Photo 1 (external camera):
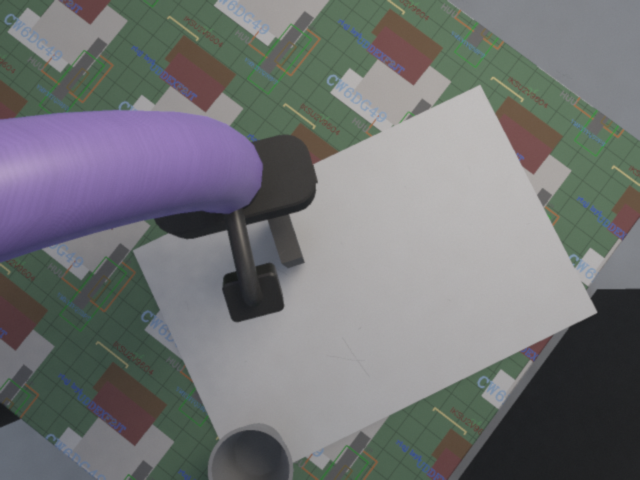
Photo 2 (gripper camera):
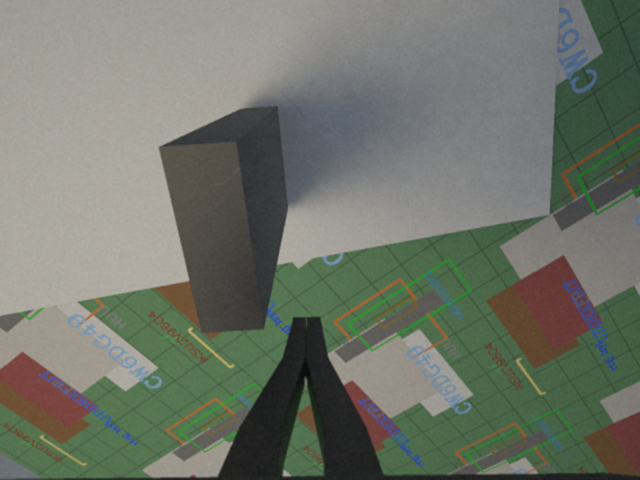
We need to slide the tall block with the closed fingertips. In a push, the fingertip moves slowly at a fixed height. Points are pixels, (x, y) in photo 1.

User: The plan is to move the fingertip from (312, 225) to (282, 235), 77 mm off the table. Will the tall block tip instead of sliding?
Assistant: Yes.

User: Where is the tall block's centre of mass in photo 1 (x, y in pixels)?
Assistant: (285, 236)
